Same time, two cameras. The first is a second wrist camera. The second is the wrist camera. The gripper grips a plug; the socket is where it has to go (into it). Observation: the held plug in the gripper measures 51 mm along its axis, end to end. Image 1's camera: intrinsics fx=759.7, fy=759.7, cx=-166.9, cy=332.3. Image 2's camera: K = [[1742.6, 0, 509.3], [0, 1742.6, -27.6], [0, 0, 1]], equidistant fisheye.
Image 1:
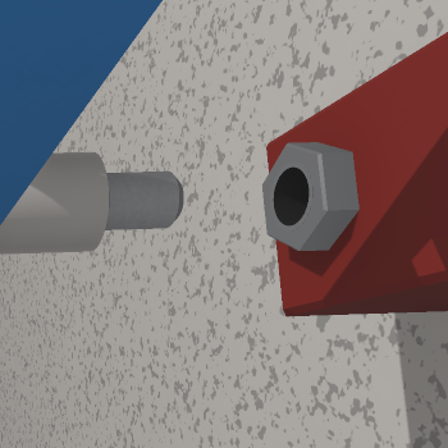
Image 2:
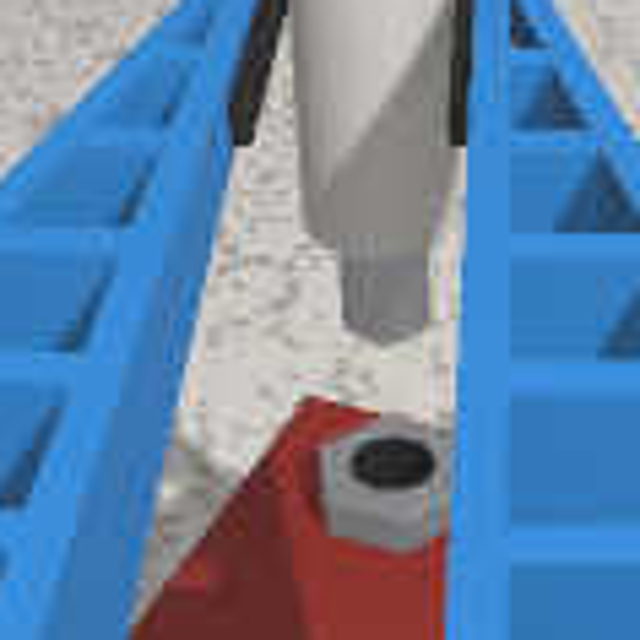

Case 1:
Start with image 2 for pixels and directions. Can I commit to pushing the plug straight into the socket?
Yes. It's lined up and straight, so guide it straight in.
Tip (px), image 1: (174, 199)
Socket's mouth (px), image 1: (290, 196)
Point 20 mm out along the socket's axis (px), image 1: (171, 200)
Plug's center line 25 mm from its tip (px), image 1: (24, 204)
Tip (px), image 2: (386, 325)
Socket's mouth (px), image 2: (392, 463)
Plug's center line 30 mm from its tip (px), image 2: (375, 76)
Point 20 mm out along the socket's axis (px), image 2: (385, 321)
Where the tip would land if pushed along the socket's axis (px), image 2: (393, 463)
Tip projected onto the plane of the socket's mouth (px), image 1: (290, 196)
